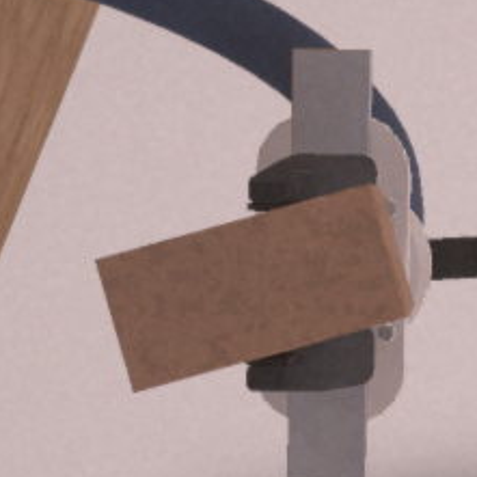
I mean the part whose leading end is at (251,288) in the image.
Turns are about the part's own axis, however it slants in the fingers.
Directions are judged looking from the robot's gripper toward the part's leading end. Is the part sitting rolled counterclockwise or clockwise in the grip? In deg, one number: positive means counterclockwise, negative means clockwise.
-17
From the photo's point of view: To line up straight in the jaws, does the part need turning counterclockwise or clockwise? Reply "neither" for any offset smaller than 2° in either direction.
Clockwise
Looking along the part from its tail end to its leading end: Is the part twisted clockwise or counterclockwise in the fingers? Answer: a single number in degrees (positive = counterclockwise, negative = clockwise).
-17
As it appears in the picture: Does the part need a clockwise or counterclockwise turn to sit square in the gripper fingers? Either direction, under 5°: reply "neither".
Clockwise
